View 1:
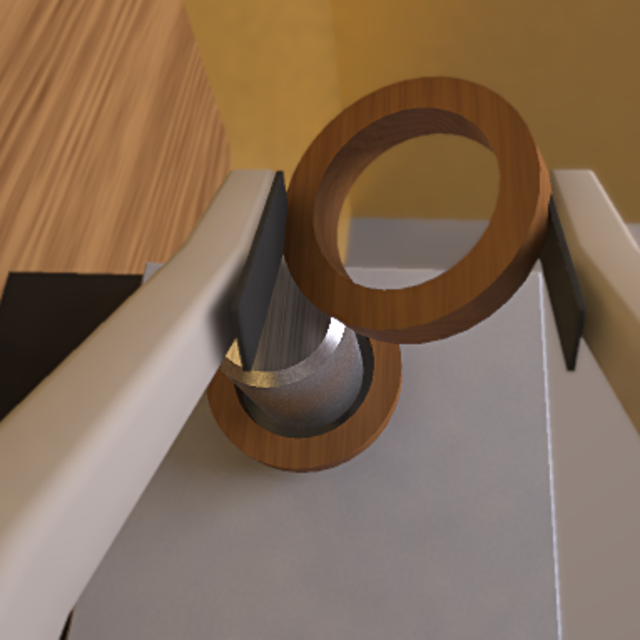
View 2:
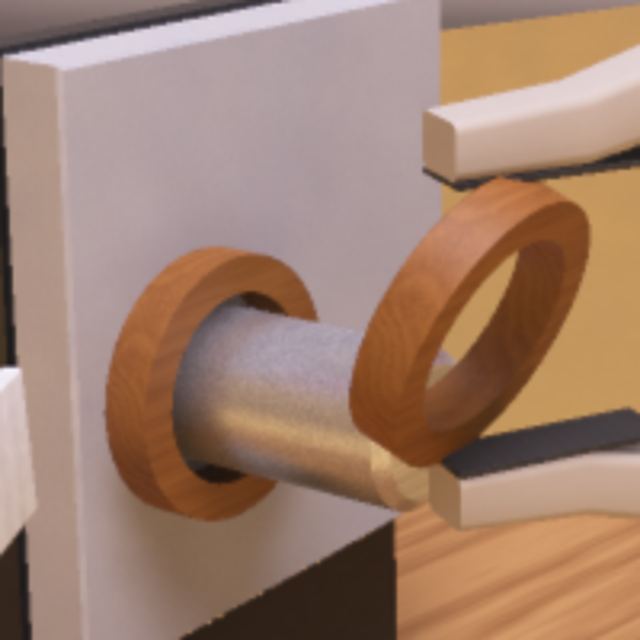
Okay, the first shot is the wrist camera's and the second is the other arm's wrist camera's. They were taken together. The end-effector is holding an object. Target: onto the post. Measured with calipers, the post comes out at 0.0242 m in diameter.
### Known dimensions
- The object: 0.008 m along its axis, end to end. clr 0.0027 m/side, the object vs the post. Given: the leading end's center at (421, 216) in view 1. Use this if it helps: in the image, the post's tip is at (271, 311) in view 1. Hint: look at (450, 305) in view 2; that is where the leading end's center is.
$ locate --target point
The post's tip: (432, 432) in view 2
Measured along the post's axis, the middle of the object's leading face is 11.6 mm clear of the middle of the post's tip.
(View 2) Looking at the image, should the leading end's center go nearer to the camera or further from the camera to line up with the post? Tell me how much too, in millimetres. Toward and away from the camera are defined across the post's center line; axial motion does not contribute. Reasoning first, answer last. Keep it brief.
View 2: leading end at (450, 305), post at (432, 432)
View 1: leading end at (421, 216), post at (271, 311)
Let g be the gap along the axis, d the offset away from view 2's camera, and s the offset downward in view 2
s ≈ -17.7 mm
In view 2 it looks -1.6 mm out along the axis: 0.84 g + 0.54 d + 0.02 s = -1.6
In view 1 it looks 27.0 mm across the axis (right is positive): -0.84 d - 0.54 s = 27.0
Solving: g = 11.9 mm, d = -20.8 mm
Answer: 20.8 mm further
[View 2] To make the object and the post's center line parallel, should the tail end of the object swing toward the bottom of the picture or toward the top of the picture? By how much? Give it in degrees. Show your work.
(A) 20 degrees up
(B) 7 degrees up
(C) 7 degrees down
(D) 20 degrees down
Leading end at (450, 305)
10 mm back along its center line: (508, 344)
If it were straight, that would be at (513, 318)
The difference has a component of 25.9 px toward the bottom of the picture
At about 7.57 px/mm, that's 25.9 / 7.57 = 3.4 mm
Its tail end leans asin(3.4 / 10) = 20° that way, so its leading end points toward the top of the picture
Answer: A
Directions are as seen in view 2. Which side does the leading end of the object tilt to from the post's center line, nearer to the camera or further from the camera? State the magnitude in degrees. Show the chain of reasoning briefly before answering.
If it were straight, the object would be seen about 57° from end-on
It's seen about 67° from end-on
Its tail end leans 67 - 57 = 10° further from the camera, so its leading end points nearer to the camera
Answer: 10 degrees nearer
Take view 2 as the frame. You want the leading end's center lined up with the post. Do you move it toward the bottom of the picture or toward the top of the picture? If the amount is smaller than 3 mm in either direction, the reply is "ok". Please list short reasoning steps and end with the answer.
Leading end at (450, 305), post at (432, 432)
Gap along the axis ≈ 11.6 mm
Pushed straight on, it lands at (380, 292)
Its miss has a component of 126.6 px toward the top of the picture
Scale that way ≈ 7.14 px/mm
Offset = 126.6 / 7.14 = 17.7 mm
Answer: down
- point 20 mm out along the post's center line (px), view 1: (244, 264)
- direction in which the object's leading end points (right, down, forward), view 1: [0.37, 0.40, 0.83]
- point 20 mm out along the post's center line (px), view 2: (549, 460)
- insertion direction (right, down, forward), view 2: [-0.88, -0.15, 0.46]
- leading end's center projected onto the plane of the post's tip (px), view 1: (421, 246)
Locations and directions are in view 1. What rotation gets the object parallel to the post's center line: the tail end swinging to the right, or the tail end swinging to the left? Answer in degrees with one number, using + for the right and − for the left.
21
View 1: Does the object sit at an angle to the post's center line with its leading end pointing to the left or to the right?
right
